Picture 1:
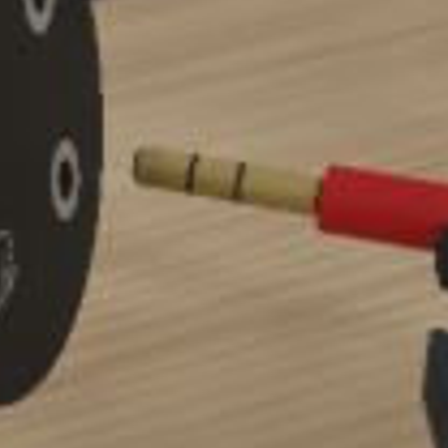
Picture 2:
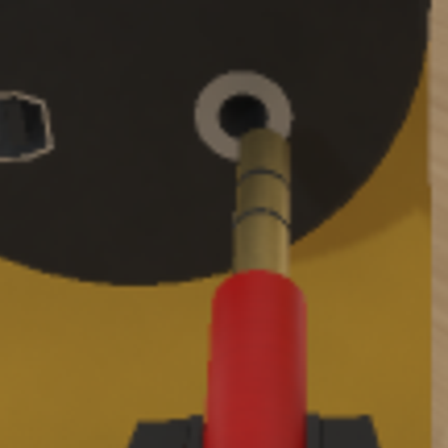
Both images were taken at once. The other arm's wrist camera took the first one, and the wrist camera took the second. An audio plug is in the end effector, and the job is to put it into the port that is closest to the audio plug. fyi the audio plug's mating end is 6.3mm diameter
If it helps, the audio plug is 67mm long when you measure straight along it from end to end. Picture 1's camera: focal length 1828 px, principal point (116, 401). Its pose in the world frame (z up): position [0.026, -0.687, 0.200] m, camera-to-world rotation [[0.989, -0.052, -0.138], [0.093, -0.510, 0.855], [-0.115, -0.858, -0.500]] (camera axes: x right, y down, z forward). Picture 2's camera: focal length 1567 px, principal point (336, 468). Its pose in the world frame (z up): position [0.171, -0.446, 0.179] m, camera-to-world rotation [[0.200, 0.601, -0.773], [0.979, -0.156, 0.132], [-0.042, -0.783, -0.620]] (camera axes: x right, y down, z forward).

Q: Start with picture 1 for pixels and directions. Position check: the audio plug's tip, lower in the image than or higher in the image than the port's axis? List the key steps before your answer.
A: Tip at (135, 164), port at (65, 179)
Gap along the axis ≈ 10.9 mm
Pushed straight in, it lands at (70, 164)
Its miss has a component of 15.7 px toward the top of the picture
Scale that way ≈ 6.33 px/mm
Offset = 15.7 / 6.33 = 2.5 mm
So: higher

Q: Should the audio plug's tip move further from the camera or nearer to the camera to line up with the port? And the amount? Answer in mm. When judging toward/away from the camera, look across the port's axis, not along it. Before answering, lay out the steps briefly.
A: Picture 1: tip at (135, 164), port at (65, 179)
Picture 2: tip at (263, 144), port at (243, 117)
Let g be the gap along the axis, d the offset away from picture 1's camera, and s the offset downward in picture 1
s ≈ -2.5 mm
In picture 1 it looks 11.0 mm out along the axis: 0.94 g + 0.33 d = 11.0
In picture 2 it looks 2.8 mm across the axis (right is positive): 0.97 d - 0.26 s = 2.8
Solving: g = 10.9 mm, d = 2.2 mm
So: 2.2 mm nearer

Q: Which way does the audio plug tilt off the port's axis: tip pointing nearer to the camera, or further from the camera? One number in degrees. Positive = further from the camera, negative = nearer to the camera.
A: -4

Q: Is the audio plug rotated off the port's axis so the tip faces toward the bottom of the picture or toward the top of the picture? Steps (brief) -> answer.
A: Tip at (135, 164)
30 mm back along its center line: (324, 197)
If it were straight, that would be at (325, 166)
The difference has a component of 31.4 px toward the bottom of the picture
At about 6.55 px/mm, that's 31.4 / 6.55 = 4.8 mm
Its back end leans asin(4.8 / 30) = 9° that way, so its tip points toward the top of the picture
So: up
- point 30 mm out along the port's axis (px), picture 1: (251, 182)
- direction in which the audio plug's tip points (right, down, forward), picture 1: [-0.96, -0.20, 0.21]
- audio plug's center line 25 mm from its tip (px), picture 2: (259, 276)
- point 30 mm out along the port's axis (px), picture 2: (233, 230)
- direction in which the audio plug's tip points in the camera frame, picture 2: [-0.01, -0.75, 0.66]
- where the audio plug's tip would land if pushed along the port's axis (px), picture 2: (265, 106)

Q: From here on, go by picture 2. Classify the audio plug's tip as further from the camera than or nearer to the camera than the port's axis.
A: nearer

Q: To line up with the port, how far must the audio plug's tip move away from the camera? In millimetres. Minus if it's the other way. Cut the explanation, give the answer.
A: 1.8

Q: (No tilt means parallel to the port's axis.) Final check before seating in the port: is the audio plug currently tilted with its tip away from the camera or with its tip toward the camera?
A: It is tilted with its tip 10° toward the camera.

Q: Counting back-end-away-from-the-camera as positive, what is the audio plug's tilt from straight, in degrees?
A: 10 degrees
